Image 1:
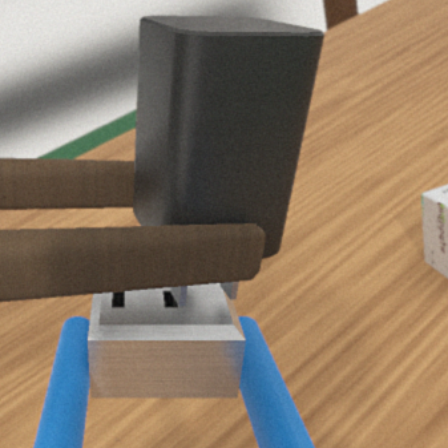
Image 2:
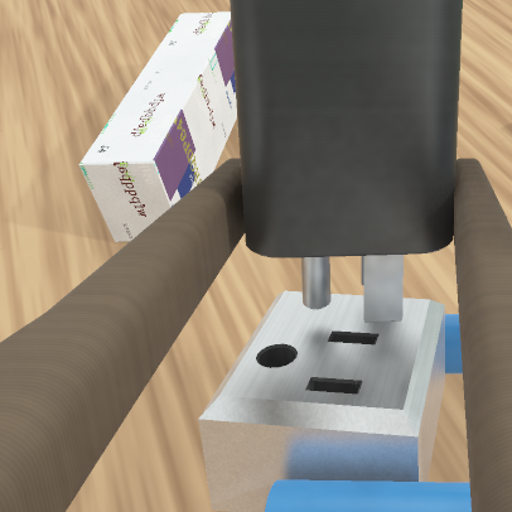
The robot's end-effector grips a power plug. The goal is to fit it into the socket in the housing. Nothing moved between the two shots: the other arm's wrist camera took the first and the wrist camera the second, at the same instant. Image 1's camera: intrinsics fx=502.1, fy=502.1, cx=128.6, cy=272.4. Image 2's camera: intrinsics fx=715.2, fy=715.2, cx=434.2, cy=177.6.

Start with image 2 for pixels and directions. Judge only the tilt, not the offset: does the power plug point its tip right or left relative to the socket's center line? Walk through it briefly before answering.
Tip at (351, 302)
50 mm back along its center line: (347, 7)
If it were straight, that would be at (335, 8)
The difference has a component of 12.2 px right
At about 6.76 px/mm, that's 12.2 / 6.76 = 1.8 mm
Its back end leans asin(1.8 / 50) = 2° that way, so its tip points left
So: left
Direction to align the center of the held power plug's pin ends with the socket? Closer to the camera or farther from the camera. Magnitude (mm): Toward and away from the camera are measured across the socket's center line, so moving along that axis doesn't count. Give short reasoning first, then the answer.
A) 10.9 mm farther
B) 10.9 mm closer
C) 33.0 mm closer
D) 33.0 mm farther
Image 2: tip at (351, 302), socket at (312, 358)
Image 1: tip at (195, 285), socket at (143, 288)
Let g be the gap along the axis, d the offset away from image 2's camera, and s the offset to the right in image 2
s ≈ 6.9 mm
In image 2 it looks 8.5 mm out along the axis: 0.82 g + 0.57 d - 0.02 s = 8.5
In image 1 it looks 12.6 mm across the axis (right is positive): 0.95 d + 0.32 s = 12.6
Solving: g = 2.9 mm, d = 10.9 mm
So: B
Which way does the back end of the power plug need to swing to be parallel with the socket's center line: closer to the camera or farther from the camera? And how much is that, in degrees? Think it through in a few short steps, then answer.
If it were straight, the power plug would be seen about 59° from end-on
It's seen about 61° from end-on
Its back end leans 61 - 59 = 2° farther from the camera, so its tip points closer to the camera
So: closer, 2°
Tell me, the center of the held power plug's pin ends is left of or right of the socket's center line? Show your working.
Tip at (351, 302), socket at (312, 358)
Gap along the axis ≈ 2.9 mm
Pushed straight in, it lands at (352, 317)
Its miss has a component of 41.7 px right
Scale that way ≈ 6.08 px/mm
Offset = 41.7 / 6.08 = 6.9 mm
So: right
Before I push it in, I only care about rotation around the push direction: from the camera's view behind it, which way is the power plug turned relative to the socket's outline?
Counterclockwise
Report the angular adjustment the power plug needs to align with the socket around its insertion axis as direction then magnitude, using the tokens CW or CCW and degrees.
CW 14
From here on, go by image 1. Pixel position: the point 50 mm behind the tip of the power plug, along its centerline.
(220, 68)
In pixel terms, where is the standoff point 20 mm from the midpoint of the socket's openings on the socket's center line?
(145, 215)
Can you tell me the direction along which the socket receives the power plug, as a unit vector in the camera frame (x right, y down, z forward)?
[0.00, 0.87, 0.49]
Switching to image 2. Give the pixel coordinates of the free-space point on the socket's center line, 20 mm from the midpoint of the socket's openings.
(304, 244)
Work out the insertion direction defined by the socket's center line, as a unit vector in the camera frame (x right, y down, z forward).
[0.00, 0.93, 0.36]
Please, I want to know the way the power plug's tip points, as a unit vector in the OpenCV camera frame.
[-0.03, 0.94, 0.33]
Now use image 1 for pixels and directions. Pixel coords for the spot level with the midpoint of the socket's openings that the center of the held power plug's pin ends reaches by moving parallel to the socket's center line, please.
(194, 295)
